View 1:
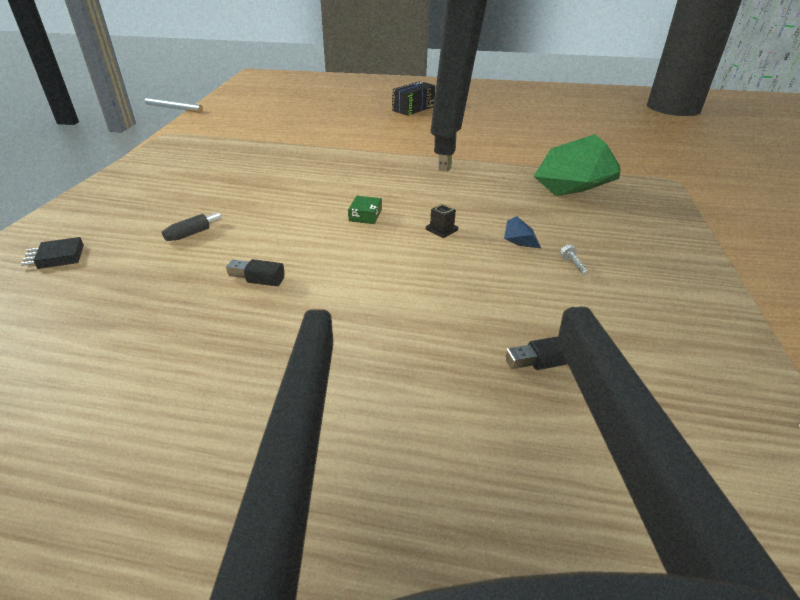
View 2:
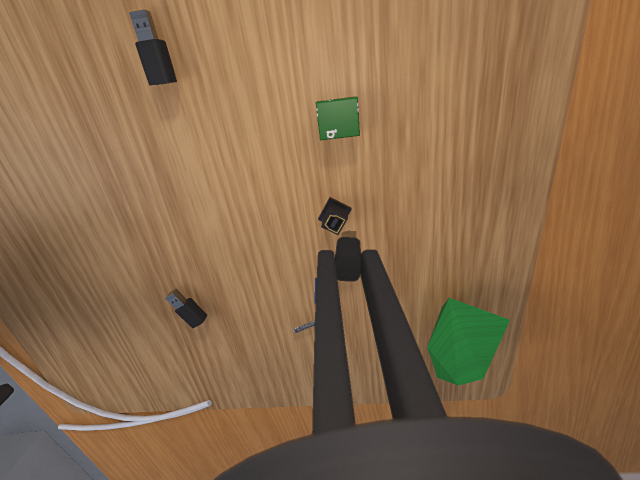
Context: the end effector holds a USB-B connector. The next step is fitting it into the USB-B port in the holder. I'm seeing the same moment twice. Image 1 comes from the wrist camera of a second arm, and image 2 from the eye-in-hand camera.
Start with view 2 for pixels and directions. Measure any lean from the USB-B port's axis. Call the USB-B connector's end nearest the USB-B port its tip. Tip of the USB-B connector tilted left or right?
Right

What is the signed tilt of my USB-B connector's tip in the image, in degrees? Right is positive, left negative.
2.8°

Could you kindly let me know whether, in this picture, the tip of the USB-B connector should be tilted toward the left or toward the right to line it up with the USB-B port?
The tip should be tilted toward the left.

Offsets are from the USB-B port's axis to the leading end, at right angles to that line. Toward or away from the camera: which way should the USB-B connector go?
Away from the camera

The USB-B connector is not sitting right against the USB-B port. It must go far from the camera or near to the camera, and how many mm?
Far from the camera, by 2.8 mm.

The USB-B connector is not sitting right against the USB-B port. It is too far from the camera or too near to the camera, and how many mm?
Too near to the camera, by 2.8 mm.

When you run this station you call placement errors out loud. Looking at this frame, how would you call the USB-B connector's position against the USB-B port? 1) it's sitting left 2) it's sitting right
2

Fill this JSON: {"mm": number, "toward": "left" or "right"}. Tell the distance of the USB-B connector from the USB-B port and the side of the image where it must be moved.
{"mm": 7.7, "toward": "left"}

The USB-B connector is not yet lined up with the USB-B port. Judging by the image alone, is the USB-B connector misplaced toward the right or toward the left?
Toward the right

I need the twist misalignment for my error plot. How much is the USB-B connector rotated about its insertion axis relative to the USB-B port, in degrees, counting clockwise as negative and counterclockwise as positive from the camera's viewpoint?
26.1°
